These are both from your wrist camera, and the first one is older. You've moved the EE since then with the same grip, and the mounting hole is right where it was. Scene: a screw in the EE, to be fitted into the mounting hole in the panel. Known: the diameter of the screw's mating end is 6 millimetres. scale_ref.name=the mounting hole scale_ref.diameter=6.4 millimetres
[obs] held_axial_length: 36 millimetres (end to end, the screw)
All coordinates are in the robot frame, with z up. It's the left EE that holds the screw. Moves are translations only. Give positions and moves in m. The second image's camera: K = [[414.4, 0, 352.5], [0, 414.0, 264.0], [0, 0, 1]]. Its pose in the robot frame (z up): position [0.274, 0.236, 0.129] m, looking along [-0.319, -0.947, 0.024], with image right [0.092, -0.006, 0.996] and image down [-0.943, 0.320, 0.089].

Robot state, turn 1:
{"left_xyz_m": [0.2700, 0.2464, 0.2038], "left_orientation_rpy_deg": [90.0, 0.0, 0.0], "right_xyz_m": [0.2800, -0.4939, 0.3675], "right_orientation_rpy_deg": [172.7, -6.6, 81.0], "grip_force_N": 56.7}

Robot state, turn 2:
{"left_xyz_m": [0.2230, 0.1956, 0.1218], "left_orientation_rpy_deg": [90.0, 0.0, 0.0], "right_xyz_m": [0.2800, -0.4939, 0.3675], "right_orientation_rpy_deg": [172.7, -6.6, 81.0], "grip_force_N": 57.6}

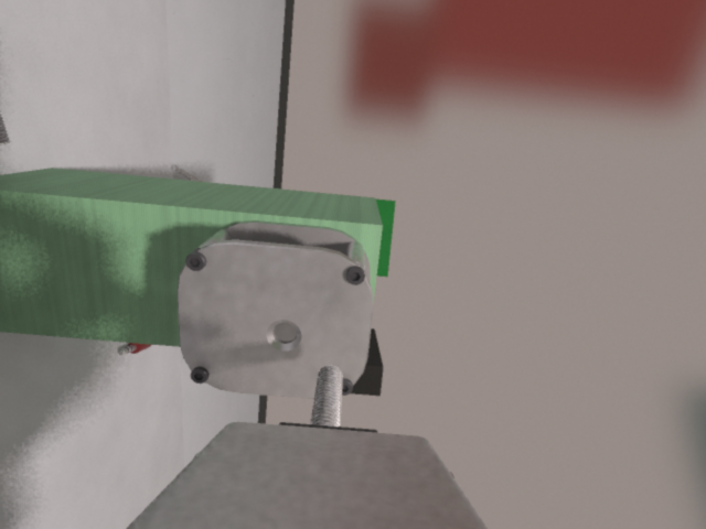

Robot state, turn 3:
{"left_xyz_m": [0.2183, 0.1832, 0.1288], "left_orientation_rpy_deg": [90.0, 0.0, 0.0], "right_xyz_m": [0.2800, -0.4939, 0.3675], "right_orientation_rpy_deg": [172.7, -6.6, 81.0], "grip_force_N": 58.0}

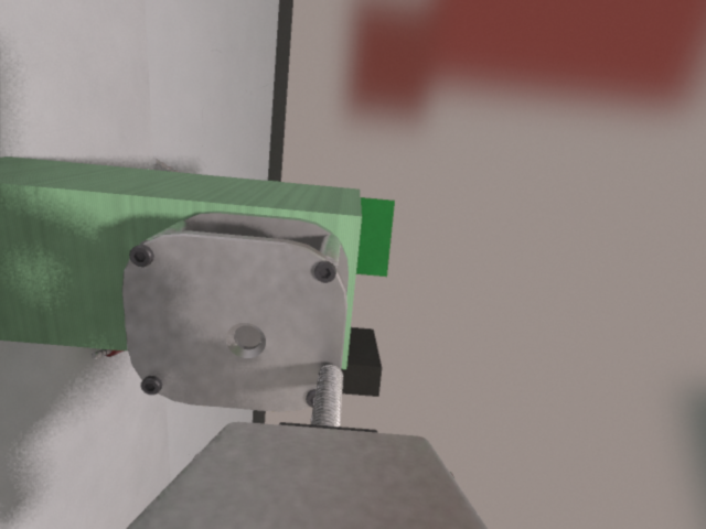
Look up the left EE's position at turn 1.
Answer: [0.2700, 0.2464, 0.2038]

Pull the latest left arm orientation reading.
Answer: [90.0, 0.0, 0.0]
